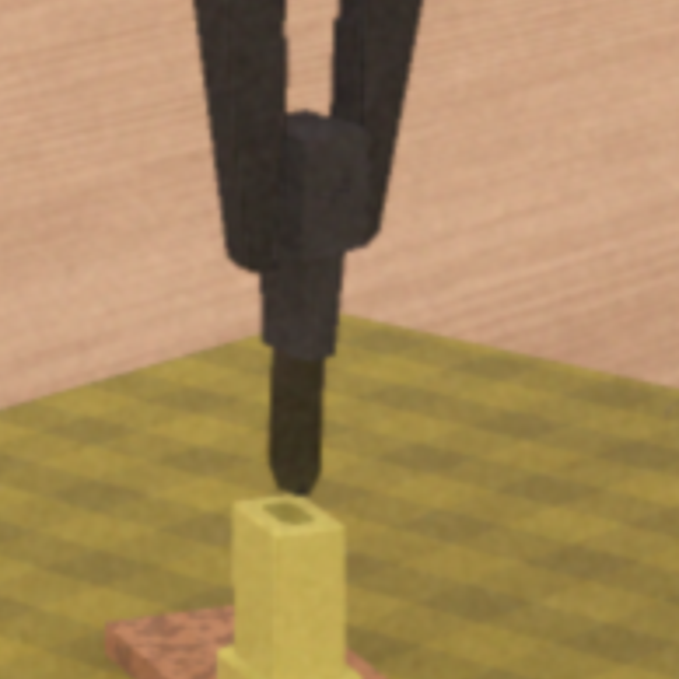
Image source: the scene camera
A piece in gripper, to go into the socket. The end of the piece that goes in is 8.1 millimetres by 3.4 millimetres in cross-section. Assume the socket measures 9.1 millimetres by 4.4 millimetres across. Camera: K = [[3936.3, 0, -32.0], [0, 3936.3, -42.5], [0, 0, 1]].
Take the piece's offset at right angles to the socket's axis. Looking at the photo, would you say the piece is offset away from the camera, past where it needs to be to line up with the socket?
Yes

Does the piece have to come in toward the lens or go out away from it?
in

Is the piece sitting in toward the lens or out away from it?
out

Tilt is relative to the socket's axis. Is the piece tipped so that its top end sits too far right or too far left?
right

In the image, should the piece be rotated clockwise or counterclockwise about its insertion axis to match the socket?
clockwise

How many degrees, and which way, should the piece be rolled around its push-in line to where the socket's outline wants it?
20° clockwise.

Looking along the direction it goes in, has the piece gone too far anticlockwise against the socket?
Yes

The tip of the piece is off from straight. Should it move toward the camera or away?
toward

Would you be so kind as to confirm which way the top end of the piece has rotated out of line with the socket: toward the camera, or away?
Toward

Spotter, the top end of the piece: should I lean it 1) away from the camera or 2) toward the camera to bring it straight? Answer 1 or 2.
1
